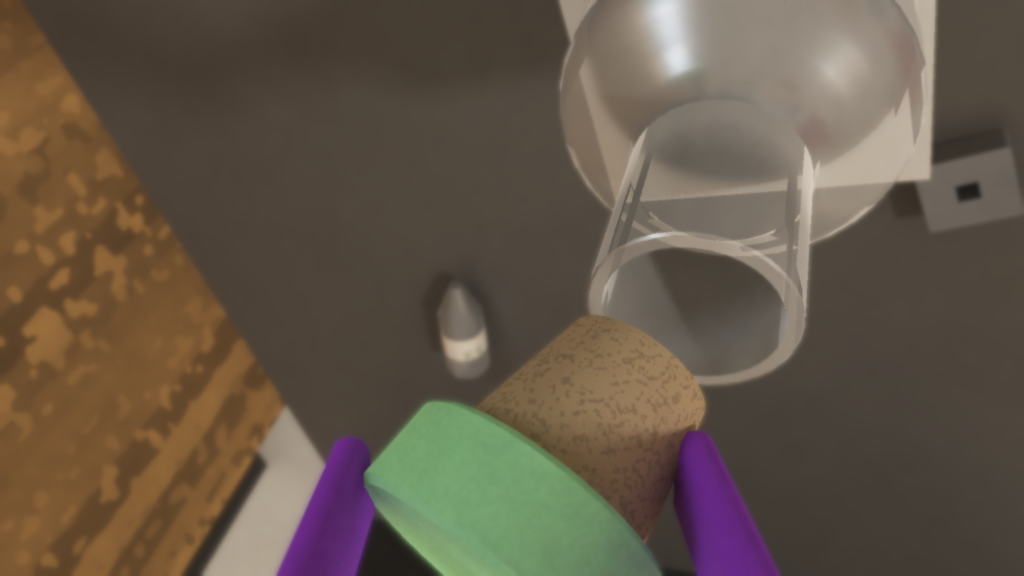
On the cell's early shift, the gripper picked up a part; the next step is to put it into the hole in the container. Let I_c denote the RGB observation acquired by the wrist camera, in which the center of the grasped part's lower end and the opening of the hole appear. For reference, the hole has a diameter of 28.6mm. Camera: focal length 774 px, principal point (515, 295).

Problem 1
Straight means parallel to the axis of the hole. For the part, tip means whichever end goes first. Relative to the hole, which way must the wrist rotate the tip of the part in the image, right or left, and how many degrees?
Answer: Left, 21 degrees
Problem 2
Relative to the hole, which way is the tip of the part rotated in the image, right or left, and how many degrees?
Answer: Right, 21 degrees
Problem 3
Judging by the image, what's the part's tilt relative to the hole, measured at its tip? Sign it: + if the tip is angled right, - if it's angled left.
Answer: 21°
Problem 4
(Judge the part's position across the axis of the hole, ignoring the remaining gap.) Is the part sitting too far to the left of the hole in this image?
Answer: Yes
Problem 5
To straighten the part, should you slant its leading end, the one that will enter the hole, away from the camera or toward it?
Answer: away
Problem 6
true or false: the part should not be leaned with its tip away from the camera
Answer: false
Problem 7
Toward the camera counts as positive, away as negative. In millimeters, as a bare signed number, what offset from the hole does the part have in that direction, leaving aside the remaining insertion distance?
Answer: 1.7
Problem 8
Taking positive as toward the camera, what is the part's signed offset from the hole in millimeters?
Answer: +1.7 mm
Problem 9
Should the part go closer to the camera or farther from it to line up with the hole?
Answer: Farther
